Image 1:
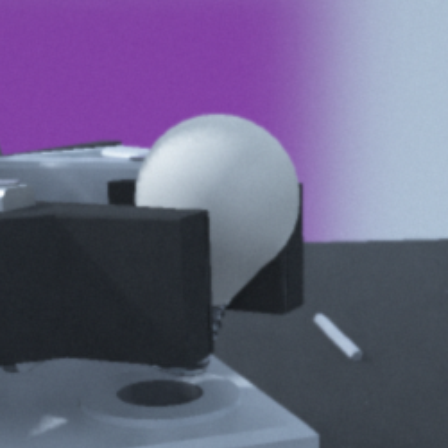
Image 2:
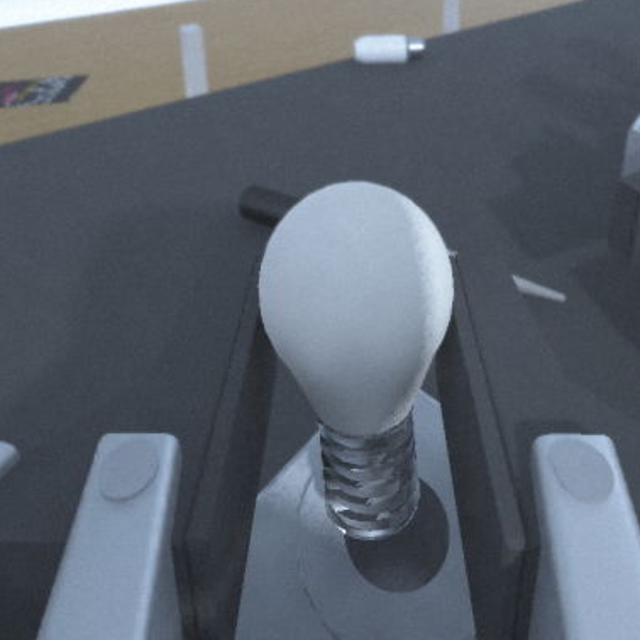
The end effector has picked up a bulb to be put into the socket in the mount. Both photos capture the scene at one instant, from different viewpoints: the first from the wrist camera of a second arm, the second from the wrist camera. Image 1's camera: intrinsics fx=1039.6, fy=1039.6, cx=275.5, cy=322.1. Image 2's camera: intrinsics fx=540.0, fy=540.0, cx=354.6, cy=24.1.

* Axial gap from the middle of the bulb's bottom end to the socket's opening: 4 mm
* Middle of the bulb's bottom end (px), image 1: [170, 360]
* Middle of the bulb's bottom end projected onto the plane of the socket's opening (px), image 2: [372, 524]
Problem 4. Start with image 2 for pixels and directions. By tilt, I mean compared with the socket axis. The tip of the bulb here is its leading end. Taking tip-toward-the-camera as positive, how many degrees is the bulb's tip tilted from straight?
17 degrees
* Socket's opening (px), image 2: [396, 525]
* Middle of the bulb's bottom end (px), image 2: [371, 499]
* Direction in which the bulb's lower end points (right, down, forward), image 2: [0.07, 1.00, -0.03]
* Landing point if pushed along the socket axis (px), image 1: [171, 387]
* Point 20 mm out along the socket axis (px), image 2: [396, 399]
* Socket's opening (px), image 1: [160, 392]
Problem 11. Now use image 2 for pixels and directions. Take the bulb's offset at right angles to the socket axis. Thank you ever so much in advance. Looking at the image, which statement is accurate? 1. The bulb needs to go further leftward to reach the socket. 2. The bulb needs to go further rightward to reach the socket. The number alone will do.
2
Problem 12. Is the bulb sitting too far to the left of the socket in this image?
Yes
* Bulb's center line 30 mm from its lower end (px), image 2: [353, 252]
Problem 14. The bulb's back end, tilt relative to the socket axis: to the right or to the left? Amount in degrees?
Left, 4°
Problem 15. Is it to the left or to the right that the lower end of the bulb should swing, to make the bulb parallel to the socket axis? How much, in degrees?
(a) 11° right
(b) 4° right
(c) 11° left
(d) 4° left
d
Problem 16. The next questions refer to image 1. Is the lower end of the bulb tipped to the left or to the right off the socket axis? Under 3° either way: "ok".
Left
